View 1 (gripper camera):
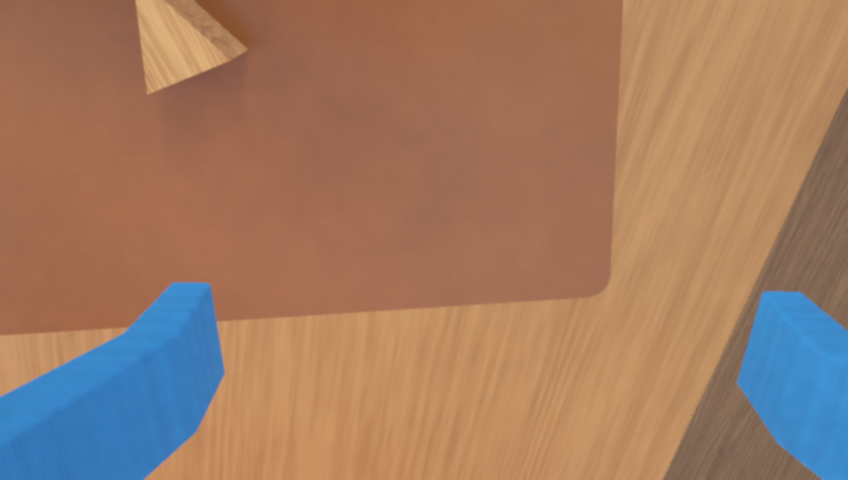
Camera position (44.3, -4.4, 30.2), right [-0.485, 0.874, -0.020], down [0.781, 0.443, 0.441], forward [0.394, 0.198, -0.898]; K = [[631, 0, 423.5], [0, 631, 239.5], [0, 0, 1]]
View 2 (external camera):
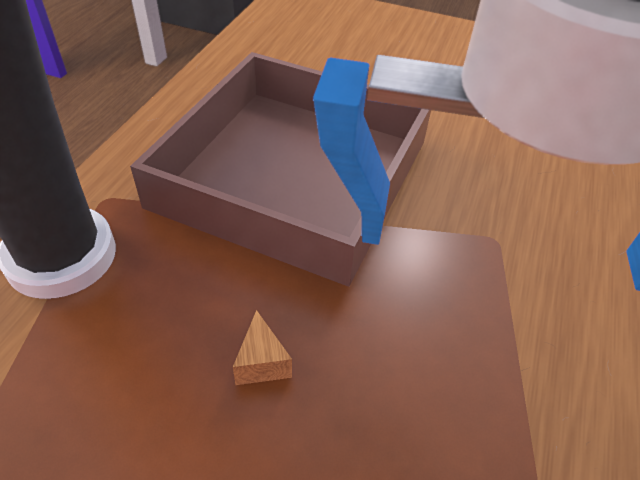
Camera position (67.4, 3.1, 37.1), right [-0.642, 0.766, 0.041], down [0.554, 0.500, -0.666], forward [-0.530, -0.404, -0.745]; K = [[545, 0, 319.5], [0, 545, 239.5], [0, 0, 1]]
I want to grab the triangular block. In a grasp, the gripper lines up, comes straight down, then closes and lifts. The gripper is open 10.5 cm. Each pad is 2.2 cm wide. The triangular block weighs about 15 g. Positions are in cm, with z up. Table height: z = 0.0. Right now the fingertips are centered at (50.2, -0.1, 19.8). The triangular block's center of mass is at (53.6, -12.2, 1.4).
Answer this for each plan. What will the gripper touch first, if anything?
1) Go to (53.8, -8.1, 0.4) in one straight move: The triangular block
